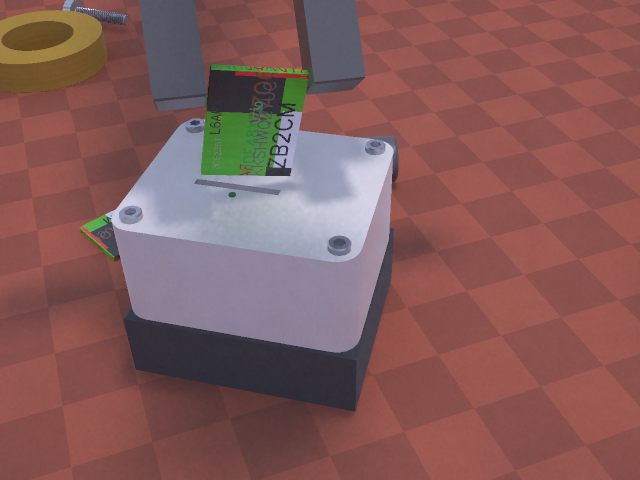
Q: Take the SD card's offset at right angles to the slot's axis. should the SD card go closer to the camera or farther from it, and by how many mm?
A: farther from the camera, 1.3 mm
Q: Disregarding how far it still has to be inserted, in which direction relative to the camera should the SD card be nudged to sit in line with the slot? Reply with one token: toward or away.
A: away
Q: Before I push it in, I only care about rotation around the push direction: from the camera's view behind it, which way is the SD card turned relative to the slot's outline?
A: Counterclockwise
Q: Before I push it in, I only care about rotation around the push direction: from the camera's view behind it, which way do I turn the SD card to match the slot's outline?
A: Clockwise
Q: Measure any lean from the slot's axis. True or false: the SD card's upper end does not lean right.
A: false
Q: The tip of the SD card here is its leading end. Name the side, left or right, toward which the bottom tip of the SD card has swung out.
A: left
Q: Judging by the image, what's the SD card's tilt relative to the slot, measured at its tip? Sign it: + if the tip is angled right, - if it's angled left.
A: -11°
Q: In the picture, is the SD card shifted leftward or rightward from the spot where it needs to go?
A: It's shifted rightward.
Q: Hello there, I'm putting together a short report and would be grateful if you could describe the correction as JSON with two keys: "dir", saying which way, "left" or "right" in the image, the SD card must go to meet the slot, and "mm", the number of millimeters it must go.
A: {"dir": "left", "mm": 2.7}
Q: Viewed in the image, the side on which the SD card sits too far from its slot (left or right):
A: Right
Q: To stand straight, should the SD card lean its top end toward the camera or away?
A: away
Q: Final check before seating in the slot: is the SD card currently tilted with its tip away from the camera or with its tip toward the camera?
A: It is tilted with its tip 4° away from the camera.
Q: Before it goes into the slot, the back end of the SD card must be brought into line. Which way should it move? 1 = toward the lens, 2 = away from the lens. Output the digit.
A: 2
